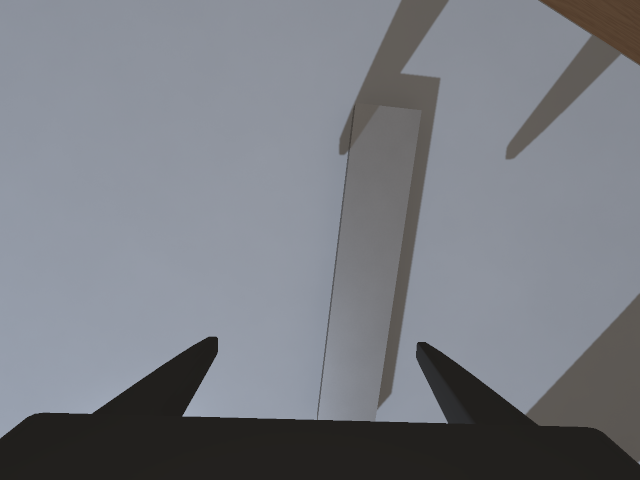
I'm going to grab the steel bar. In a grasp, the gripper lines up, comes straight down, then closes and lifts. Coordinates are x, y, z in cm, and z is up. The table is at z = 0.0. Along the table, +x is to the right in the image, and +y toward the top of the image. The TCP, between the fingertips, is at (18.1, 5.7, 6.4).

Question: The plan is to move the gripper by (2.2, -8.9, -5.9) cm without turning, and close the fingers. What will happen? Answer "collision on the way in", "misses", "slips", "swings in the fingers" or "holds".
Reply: misses

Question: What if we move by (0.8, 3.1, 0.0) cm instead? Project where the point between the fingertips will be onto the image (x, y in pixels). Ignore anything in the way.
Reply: (336, 279)

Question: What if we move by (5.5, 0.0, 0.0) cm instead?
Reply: (443, 347)
